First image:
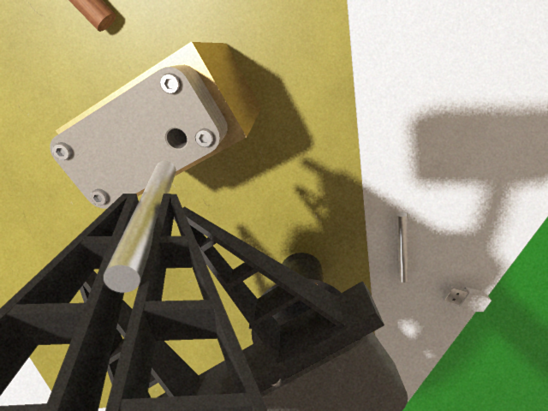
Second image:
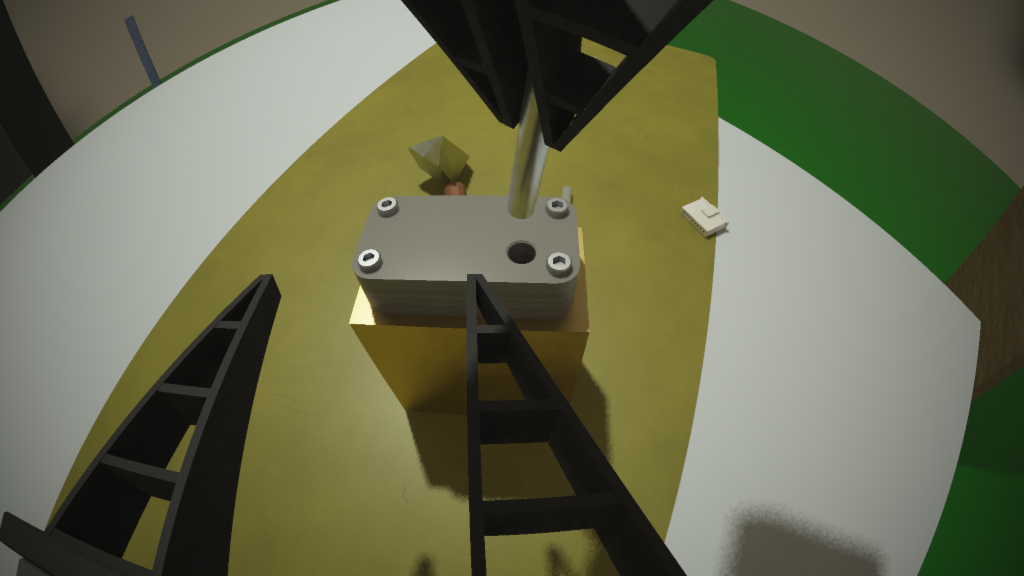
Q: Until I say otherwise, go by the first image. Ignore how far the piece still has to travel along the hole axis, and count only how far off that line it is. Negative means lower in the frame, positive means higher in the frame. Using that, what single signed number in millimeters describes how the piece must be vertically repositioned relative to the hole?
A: +4.6 mm
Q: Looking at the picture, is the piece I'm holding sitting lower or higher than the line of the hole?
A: lower
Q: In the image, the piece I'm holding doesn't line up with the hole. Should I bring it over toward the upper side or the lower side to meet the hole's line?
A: upper
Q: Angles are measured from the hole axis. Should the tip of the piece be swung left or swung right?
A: It should be swung right.
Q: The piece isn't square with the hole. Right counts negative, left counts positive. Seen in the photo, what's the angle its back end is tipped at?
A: -10°
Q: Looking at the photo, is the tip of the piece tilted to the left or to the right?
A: To the left.
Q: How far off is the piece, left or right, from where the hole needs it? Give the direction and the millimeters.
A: 2.5 mm right
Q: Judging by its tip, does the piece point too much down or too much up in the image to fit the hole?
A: up
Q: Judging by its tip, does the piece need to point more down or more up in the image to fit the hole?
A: down
